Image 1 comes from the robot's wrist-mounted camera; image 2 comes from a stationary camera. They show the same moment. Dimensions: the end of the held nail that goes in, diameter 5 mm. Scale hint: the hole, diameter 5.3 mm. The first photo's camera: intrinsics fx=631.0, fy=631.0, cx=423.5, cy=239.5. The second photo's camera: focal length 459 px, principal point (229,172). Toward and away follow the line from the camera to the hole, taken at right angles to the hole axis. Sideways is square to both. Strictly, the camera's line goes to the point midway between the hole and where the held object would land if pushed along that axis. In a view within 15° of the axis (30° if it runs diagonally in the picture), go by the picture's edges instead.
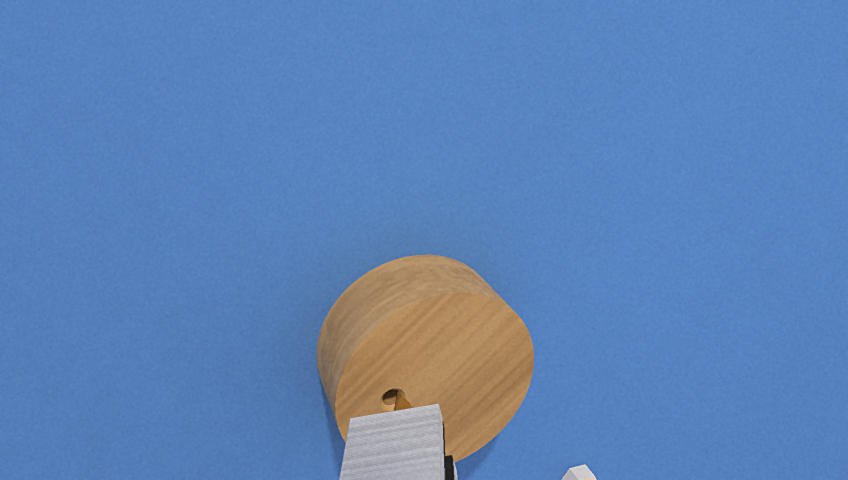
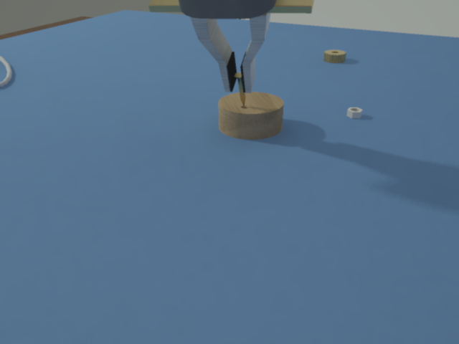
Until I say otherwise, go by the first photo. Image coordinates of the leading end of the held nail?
(398,393)

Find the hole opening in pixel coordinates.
(392,399)

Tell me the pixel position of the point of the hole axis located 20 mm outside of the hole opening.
(417,448)

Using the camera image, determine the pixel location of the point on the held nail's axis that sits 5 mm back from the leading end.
(401,404)

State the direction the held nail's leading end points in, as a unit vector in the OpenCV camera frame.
[-0.20, -0.35, 0.91]

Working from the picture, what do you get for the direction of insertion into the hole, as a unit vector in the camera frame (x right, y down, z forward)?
[-0.35, -0.39, 0.85]

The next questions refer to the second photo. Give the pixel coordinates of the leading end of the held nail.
(243,105)

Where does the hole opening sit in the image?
(244,107)

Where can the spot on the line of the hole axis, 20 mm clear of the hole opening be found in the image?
(245,85)

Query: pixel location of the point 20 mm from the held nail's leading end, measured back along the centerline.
(241,85)

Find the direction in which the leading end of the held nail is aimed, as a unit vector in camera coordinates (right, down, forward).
[0.13, 0.81, 0.57]

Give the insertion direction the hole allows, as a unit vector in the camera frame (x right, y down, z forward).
[0.01, 0.88, 0.47]

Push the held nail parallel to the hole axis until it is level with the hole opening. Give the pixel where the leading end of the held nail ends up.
(243,106)

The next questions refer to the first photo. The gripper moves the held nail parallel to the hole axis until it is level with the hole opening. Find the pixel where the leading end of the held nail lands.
(398,392)

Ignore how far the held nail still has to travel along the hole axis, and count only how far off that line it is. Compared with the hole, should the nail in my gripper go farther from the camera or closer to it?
It should go farther from the camera.

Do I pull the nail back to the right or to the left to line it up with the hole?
left

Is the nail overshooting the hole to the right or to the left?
right

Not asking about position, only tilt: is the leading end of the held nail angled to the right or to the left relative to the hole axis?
Right

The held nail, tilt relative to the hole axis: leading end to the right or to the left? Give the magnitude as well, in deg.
Right, 7°
